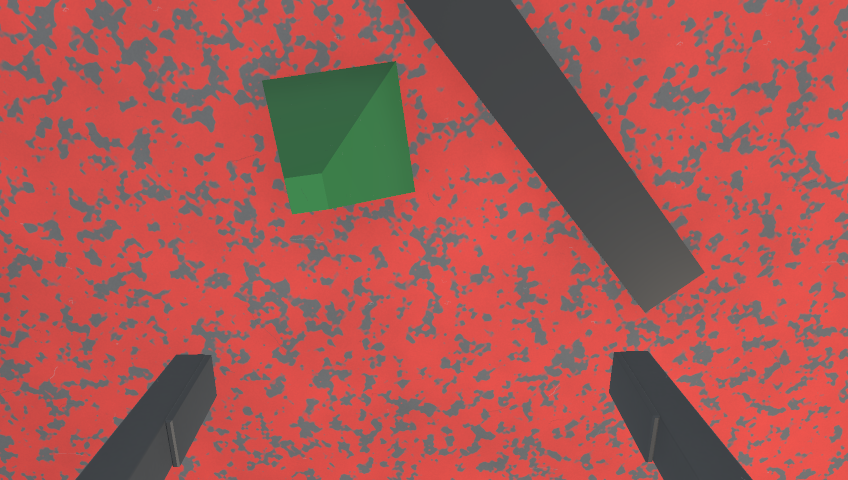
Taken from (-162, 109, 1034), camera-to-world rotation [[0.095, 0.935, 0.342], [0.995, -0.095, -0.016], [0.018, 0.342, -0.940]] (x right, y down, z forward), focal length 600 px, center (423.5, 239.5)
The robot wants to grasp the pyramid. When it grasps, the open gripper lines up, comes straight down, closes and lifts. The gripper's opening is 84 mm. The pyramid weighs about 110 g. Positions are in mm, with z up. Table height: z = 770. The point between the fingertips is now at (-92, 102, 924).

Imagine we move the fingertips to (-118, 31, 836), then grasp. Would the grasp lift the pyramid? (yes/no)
no
